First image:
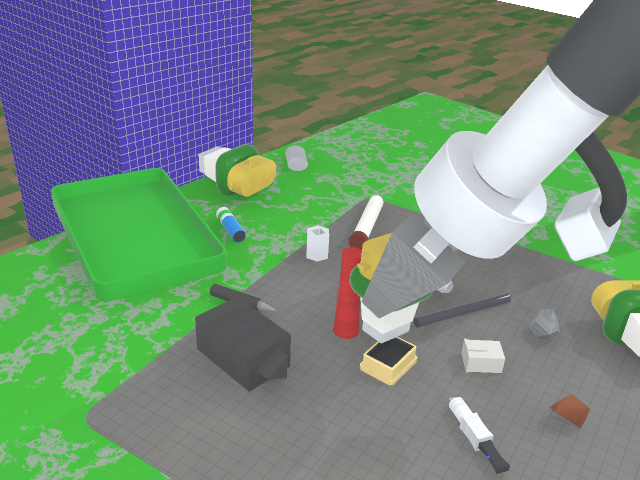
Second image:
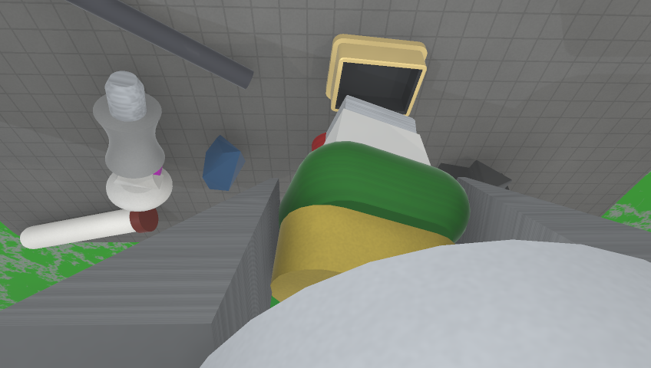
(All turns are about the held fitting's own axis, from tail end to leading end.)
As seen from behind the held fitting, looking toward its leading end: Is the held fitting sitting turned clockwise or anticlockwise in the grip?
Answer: clockwise

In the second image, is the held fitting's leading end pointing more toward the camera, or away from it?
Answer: away

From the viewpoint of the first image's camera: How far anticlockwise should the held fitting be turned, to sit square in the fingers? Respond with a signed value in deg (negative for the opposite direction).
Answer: 20
